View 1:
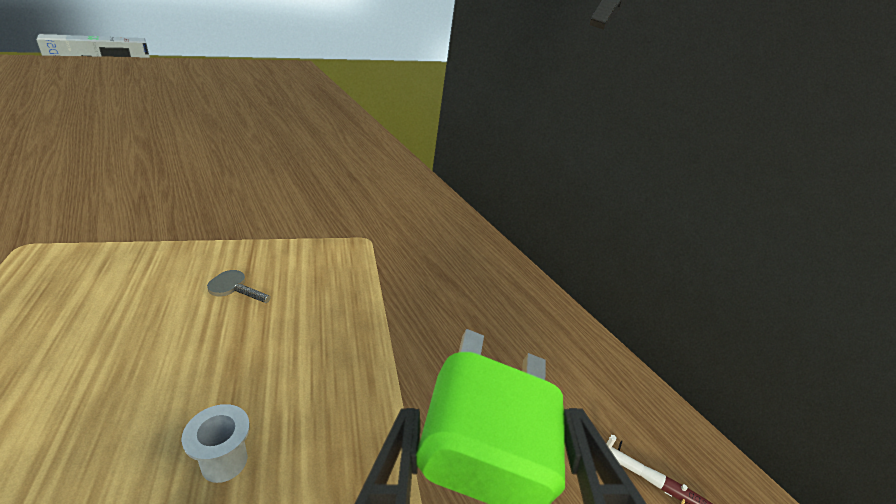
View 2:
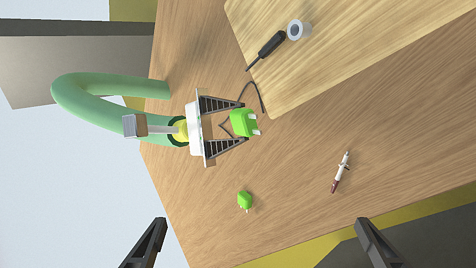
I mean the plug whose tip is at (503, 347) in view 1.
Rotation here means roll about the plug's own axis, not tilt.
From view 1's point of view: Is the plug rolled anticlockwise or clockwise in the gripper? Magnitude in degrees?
19° clockwise
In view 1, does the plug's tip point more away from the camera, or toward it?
Away
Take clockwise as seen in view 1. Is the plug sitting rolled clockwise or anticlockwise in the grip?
Clockwise
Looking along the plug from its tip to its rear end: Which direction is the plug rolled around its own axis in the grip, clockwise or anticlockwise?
Anticlockwise
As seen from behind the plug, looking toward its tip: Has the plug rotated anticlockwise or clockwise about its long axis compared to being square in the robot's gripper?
Clockwise
